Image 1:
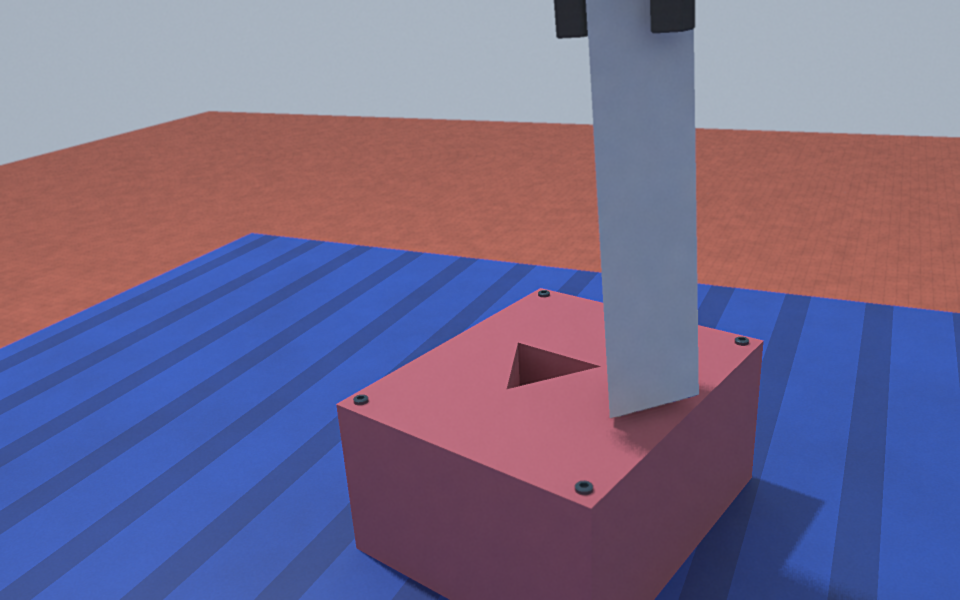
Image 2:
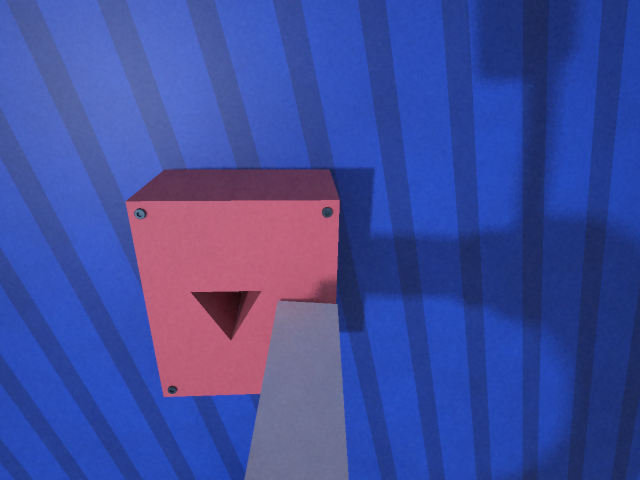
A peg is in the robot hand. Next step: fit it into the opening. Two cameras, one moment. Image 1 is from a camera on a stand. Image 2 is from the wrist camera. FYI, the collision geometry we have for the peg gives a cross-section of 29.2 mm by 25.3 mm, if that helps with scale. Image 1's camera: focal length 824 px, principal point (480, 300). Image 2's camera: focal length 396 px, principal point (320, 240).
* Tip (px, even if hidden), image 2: (306, 315)
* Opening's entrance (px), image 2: (227, 308)
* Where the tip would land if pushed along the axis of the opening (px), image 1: (640, 402)
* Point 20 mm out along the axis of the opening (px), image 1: (540, 310)
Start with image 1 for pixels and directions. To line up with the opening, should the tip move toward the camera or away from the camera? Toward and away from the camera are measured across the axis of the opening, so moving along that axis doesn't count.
Away
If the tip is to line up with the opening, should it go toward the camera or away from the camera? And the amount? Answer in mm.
23.8 mm away
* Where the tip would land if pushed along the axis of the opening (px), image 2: (306, 313)
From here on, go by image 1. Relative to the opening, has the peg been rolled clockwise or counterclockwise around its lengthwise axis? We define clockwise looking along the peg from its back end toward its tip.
Clockwise
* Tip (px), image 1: (640, 396)
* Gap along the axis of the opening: 2.1 mm
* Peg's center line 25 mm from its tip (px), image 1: (637, 319)
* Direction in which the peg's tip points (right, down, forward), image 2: [0.00, -0.41, 0.91]
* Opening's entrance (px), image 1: (541, 365)
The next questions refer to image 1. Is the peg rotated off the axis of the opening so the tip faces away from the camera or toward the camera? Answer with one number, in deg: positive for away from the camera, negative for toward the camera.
-2
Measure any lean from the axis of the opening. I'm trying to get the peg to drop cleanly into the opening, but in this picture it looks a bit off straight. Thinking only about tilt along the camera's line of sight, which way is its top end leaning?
Away from the camera
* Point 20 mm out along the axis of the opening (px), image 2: (221, 333)
